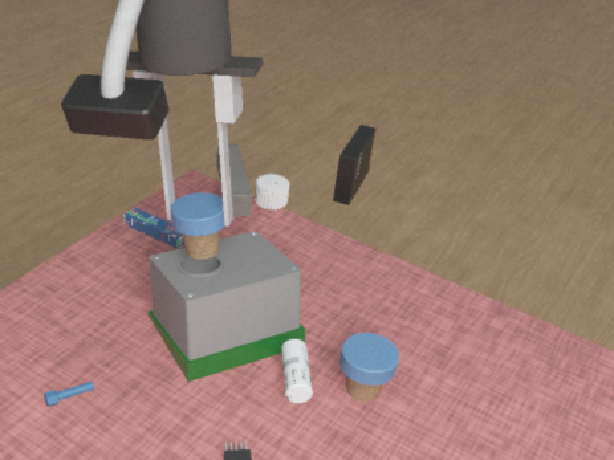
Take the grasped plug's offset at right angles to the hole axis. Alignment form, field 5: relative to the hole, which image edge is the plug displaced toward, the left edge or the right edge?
Right edge

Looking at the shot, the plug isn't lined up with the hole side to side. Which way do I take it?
Left

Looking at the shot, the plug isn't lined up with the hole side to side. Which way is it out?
Right

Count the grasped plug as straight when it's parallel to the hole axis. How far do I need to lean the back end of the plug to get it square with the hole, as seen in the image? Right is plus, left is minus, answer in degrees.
3°

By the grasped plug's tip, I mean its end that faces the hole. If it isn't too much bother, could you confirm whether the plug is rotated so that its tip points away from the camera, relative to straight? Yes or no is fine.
Yes

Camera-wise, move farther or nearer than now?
Nearer

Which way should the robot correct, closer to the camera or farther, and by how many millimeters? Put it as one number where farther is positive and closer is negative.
-6.1 mm

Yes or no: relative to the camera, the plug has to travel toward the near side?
Yes
